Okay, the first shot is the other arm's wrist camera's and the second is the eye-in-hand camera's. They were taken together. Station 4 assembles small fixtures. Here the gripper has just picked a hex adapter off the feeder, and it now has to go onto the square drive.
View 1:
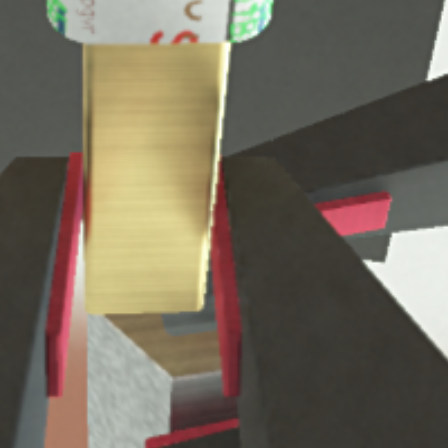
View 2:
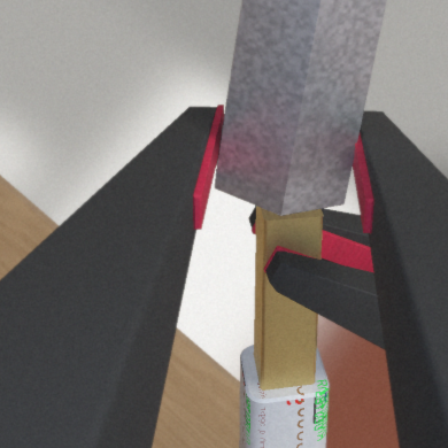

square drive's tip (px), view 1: (141, 264)
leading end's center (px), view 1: (210, 287)
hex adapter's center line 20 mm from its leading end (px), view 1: (203, 399)
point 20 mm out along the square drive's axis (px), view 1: (136, 365)
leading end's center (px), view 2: (278, 180)
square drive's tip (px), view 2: (288, 203)
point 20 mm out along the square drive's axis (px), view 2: (291, 117)
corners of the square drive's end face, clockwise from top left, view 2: (255, 191), (311, 187), (324, 216), (264, 220)
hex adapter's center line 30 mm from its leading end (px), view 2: (304, 37)
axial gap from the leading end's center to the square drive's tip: 10 mm
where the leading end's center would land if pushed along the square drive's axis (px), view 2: (277, 225)
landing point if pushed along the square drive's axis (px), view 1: (216, 233)

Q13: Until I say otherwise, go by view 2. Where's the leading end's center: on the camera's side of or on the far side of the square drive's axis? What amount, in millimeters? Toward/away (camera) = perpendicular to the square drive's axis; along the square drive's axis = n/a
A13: camera's side, 9 mm

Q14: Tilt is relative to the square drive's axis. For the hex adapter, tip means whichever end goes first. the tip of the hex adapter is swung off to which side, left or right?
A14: left

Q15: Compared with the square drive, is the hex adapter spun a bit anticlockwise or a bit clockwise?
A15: clockwise

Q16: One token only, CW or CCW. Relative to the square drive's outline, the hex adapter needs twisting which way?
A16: CCW

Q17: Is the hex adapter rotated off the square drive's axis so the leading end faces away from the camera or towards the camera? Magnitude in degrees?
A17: towards, 1 degree

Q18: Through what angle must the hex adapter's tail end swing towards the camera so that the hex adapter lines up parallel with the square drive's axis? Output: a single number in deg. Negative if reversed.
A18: +1

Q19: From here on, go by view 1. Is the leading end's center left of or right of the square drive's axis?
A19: right

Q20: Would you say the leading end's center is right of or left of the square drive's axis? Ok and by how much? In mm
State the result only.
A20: right, 8 mm

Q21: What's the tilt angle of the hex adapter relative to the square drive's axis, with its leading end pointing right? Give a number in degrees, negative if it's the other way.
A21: -1
